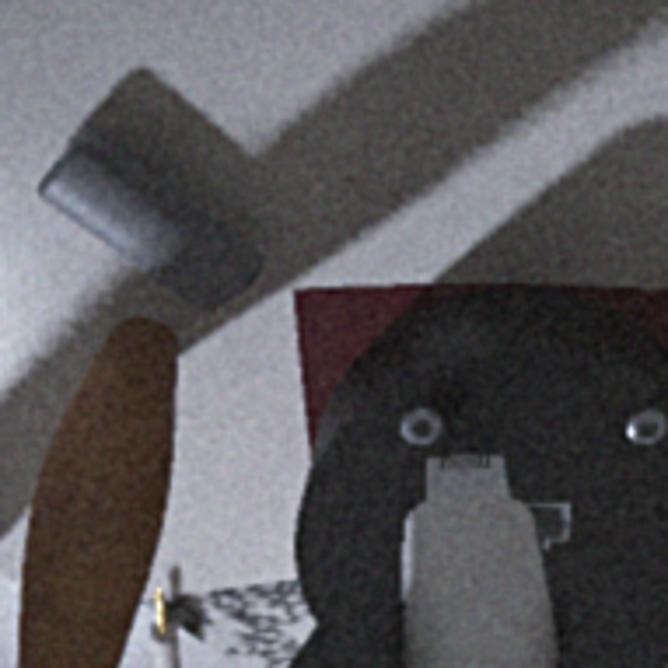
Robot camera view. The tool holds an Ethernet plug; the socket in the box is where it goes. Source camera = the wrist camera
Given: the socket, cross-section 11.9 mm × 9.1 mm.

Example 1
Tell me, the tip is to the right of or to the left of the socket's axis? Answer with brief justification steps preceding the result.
Tip at x=464, y=474, socket at x=533, y=522
Gap along the axis ≈ 8.0 mm
Pushed straight in, it lands at x=462, y=448
Its miss has a component of 61.5 px to the left
Scale that way ≈ 5.92 px/mm
Offset = 61.5 / 5.92 = 10.4 mm
=> left
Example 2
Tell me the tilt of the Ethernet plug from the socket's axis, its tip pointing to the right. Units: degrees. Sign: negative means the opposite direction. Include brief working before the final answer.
Tip at x=464, y=474
30 mm back along its center line: x=476, y=602
If it were straight, that would be at x=470, y=602
The difference has a component of 5.1 px to the right
At about 8.03 px/mm, that's 5.1 / 8.03 = 0.6 mm
Its back end leans asin(0.6 / 30) = 1° that way, so its tip points to the left
=> -1
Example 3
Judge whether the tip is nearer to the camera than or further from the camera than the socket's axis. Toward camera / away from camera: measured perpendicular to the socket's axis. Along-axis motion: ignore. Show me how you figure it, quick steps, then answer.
Tip at x=464, y=474, socket at x=533, y=522
Gap along the axis ≈ 8.0 mm
Pushed straight in, it lands at x=462, y=448
Its miss has a component of 81.5 px nearer to the camera
Scale that way ≈ 4.95 px/mm
Offset = 81.5 / 4.95 = 16.5 mm
=> nearer
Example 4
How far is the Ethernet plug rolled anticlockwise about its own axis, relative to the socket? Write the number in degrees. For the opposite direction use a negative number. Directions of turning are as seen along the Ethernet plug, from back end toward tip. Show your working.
Across its tip, its midline runs from x=426, y=475 to x=501, y=473
Matched to the socket, that would run from x=426, y=475 to x=501, y=473
So it's rolled about 0°
=> 0
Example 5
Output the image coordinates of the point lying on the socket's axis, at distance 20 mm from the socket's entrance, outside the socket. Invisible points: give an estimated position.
x=545, y=597
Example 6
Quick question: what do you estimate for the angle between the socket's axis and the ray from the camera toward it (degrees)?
36°
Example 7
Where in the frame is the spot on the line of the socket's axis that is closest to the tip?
x=538, y=550
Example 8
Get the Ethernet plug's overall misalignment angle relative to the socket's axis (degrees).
1°
